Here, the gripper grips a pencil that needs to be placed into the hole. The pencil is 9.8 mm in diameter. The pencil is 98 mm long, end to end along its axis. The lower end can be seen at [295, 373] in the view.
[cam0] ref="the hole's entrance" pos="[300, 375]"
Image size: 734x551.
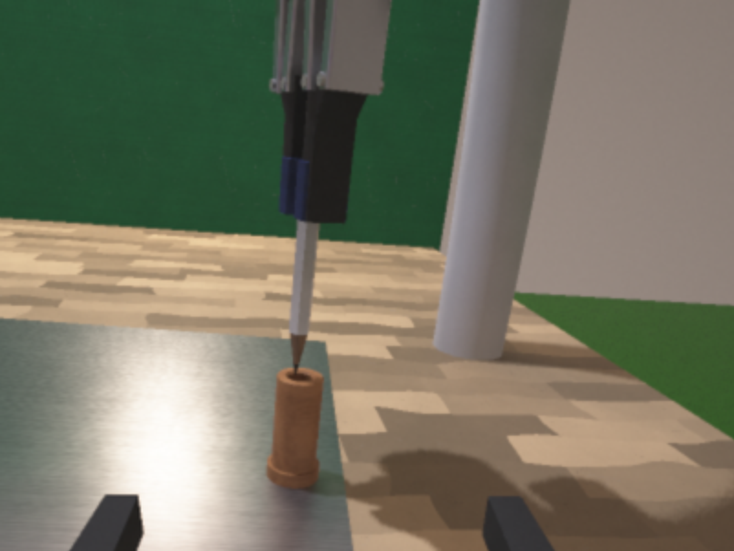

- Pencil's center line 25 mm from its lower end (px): [299, 321]
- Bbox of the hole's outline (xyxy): [287, 371, 313, 380]
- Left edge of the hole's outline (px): [287, 374]
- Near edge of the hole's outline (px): [300, 380]
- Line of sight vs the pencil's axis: 68.7 deg
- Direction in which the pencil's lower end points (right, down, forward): [-0.10, 0.92, 0.37]
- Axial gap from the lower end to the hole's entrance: 1.2 mm
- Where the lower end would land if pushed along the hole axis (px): [295, 376]
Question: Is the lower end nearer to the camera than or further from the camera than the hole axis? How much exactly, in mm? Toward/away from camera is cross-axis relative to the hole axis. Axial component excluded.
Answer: Can't tell exactly from this view: probably between 7.0 mm nearer and 3.0 mm further. A closer look or another angle would help.
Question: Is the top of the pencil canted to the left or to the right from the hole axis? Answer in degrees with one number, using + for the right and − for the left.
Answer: 0.6
